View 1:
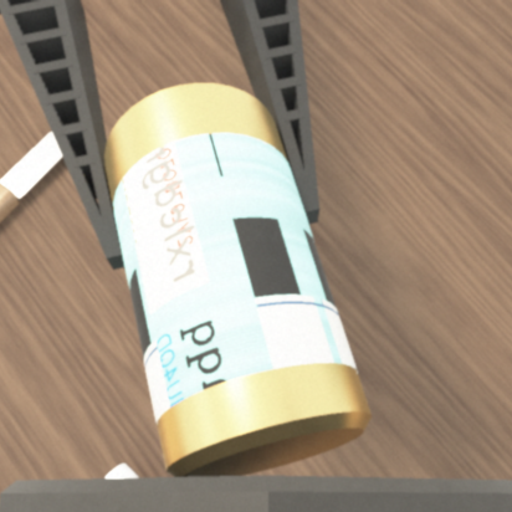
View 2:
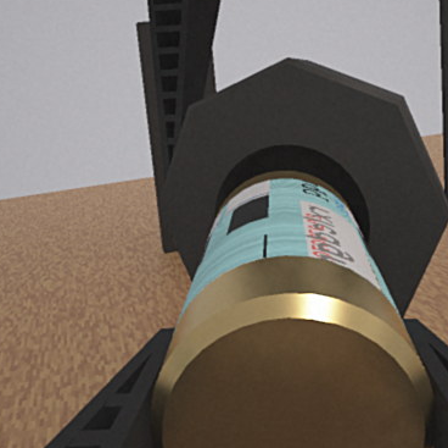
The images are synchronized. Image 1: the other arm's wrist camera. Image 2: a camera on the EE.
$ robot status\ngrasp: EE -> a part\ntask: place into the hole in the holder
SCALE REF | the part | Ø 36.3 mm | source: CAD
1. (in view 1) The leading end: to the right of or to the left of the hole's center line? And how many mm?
0 mm

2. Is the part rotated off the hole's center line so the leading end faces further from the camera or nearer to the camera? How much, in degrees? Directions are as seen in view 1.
3° nearer

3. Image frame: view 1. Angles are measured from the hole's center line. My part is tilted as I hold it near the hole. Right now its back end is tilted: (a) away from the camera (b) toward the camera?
a

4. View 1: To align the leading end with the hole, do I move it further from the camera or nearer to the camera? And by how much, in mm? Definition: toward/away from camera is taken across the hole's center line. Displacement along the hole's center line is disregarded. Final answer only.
2 mm nearer

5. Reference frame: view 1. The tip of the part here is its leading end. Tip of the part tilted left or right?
Right

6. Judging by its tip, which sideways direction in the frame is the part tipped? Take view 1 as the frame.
Right

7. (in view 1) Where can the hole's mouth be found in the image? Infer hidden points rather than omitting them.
[273, 487]

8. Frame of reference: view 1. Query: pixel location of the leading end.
[273, 457]

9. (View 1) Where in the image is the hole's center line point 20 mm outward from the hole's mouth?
[272, 370]

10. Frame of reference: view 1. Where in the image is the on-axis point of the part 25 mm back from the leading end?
[239, 327]

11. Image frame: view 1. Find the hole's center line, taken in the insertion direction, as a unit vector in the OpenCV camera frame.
[0.00, 0.97, -0.24]

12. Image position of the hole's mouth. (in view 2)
[289, 223]

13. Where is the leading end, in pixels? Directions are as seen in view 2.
[284, 238]

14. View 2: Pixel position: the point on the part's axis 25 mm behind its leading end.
[286, 282]

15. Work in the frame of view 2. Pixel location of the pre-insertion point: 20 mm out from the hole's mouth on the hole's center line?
[268, 249]

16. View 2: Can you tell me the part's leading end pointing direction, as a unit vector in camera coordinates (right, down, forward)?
[0.00, -0.20, 0.98]

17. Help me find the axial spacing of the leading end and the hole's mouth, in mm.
5

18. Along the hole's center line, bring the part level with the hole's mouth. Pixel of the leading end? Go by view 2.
[289, 232]

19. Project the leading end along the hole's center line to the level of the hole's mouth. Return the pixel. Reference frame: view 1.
[273, 487]
